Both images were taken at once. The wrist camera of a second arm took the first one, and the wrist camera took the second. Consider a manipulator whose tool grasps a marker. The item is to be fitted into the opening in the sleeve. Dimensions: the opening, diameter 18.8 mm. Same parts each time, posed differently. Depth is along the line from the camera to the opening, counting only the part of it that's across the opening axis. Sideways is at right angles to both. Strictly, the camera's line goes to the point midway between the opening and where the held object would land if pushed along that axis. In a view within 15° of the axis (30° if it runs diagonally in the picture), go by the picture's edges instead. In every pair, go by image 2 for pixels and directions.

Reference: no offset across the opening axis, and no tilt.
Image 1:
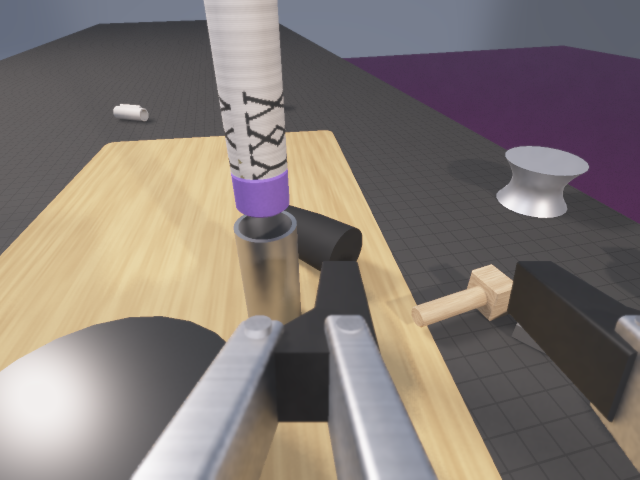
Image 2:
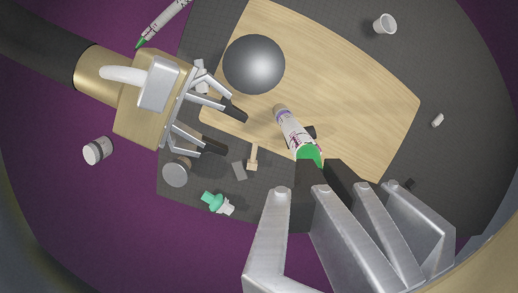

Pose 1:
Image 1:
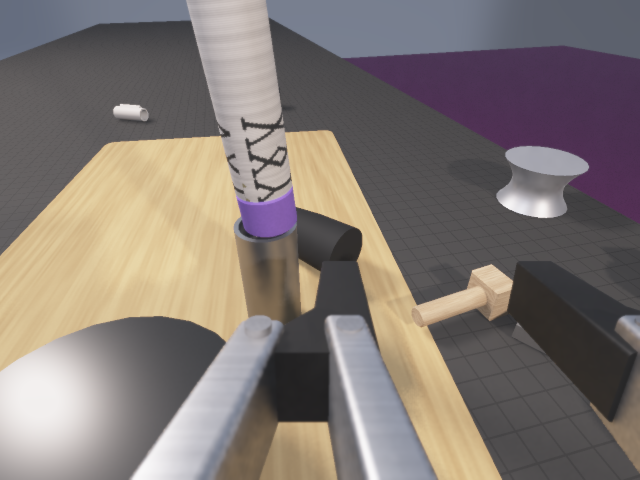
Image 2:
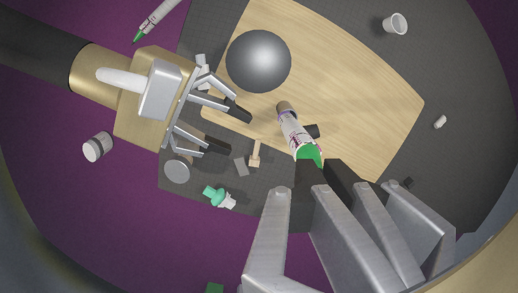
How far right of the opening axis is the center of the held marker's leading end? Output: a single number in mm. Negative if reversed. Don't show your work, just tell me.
-4
